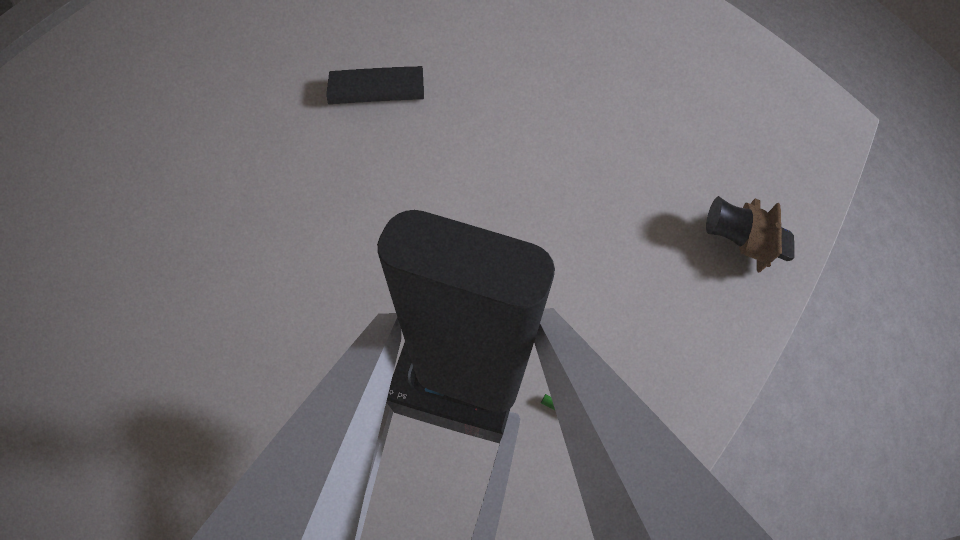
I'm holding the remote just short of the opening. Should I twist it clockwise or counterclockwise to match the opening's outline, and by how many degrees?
Counterclockwise, 3.6 degrees.
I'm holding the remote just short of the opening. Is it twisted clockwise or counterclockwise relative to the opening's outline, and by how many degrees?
Clockwise, 3.6 degrees.
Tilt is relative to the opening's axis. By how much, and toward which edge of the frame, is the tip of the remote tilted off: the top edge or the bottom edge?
2.5° toward the bottom edge
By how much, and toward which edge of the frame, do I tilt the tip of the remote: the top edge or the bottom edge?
2.5° toward the top edge
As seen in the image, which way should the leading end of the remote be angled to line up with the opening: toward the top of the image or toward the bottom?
top
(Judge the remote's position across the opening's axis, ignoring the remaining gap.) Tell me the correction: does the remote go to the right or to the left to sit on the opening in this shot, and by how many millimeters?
To the left, 5.0 millimeters
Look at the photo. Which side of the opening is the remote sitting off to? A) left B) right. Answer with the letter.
B
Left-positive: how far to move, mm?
5.0 mm
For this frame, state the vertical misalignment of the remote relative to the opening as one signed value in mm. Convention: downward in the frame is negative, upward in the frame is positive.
-7.5 mm
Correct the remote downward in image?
No
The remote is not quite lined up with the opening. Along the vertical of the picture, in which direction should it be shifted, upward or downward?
Upward
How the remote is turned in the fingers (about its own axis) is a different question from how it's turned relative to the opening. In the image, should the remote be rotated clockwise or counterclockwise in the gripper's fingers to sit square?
counterclockwise
